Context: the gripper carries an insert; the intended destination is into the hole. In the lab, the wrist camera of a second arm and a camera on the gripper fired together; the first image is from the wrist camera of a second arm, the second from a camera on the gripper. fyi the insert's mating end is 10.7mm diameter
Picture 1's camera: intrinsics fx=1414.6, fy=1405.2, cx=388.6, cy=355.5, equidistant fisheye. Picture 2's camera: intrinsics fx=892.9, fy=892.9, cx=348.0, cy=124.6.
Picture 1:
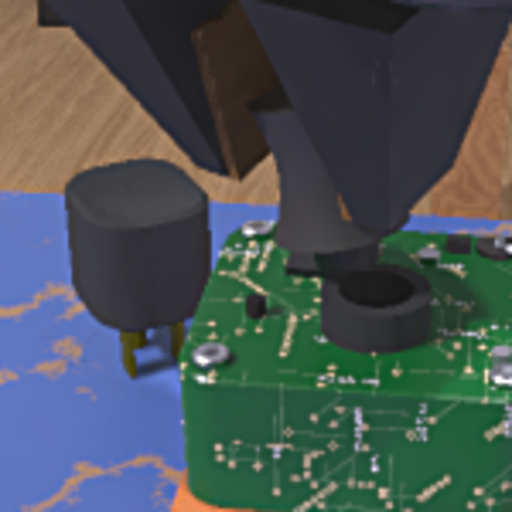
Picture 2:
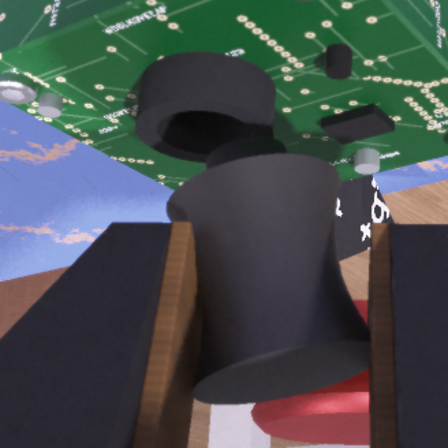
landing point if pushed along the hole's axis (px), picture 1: (348, 278)
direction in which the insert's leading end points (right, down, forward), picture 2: [-0.22, -0.85, 0.47]
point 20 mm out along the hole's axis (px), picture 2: (191, 283)
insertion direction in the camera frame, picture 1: [-0.03, 0.85, 0.53]
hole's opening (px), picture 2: (204, 133)
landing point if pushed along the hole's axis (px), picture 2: (248, 134)
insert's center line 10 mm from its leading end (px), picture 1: (337, 202)
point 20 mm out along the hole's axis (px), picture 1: (379, 174)
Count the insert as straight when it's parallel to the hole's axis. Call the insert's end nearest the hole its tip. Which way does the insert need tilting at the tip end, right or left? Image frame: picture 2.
Right
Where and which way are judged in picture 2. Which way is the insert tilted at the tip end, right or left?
Left
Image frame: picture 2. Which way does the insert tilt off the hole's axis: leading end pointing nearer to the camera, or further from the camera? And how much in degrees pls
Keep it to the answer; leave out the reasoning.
further, 3°
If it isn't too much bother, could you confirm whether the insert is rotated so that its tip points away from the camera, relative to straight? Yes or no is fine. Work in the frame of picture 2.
Yes
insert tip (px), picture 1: (349, 260)
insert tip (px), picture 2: (246, 156)
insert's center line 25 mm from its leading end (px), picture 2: (284, 347)
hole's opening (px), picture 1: (376, 288)
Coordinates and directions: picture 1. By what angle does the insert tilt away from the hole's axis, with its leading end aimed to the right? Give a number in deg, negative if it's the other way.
11
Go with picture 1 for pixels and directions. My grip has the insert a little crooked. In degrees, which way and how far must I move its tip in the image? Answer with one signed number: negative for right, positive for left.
11°
